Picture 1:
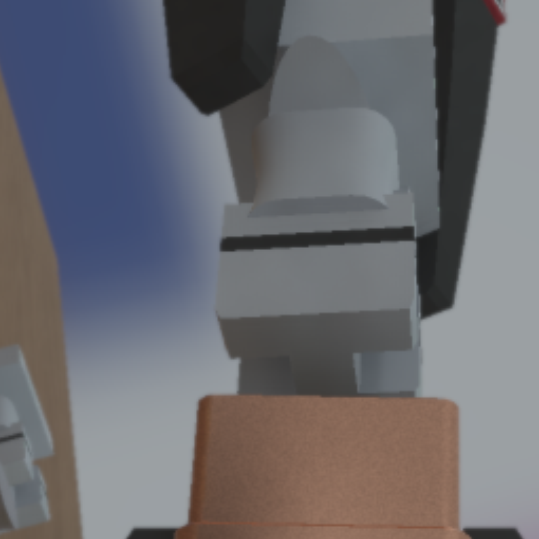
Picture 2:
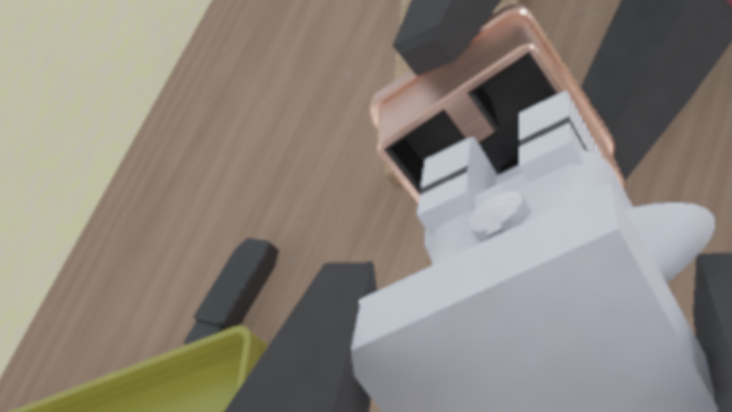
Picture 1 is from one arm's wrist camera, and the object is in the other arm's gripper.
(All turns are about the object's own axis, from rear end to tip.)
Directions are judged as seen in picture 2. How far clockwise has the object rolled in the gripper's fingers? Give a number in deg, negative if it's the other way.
-26

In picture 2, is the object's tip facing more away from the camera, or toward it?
away
